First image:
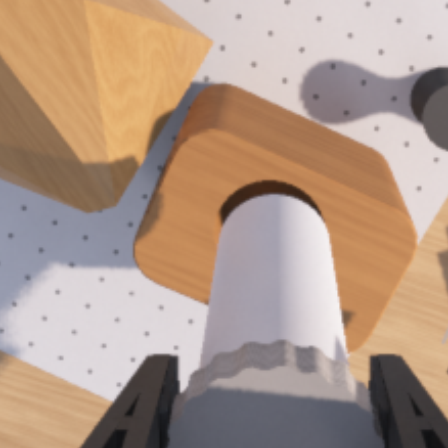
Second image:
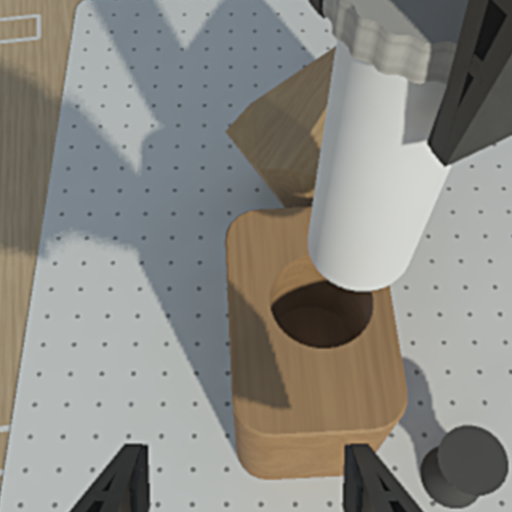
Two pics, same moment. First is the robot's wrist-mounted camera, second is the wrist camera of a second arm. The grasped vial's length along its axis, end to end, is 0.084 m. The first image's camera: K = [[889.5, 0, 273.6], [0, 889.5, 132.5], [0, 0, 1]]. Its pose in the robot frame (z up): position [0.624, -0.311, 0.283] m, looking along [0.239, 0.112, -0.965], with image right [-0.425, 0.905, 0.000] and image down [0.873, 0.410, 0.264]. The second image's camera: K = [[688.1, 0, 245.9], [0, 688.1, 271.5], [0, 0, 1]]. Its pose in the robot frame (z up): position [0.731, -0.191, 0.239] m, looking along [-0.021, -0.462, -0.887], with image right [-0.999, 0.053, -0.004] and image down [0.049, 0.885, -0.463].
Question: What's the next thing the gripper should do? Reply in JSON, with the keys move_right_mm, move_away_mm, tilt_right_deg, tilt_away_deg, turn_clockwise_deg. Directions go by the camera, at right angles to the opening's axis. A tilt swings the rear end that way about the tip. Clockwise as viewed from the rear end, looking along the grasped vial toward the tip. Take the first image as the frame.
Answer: {"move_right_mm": -1.2, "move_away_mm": 7.5, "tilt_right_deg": 0, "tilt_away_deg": 0, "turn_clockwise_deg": 0}
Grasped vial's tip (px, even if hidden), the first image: (274, 245)
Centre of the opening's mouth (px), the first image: (269, 232)
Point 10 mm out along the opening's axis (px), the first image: (269, 247)
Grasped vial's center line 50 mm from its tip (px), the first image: (274, 350)
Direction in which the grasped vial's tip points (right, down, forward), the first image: [0.00, -0.26, 0.96]
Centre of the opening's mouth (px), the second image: (321, 300)
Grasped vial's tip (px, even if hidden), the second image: (358, 246)
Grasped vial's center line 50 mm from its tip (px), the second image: (395, 116)
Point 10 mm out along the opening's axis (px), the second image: (324, 284)
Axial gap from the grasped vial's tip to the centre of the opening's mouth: 27 mm
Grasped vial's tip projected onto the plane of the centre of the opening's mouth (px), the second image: (345, 292)
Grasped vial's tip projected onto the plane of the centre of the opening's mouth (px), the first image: (274, 206)
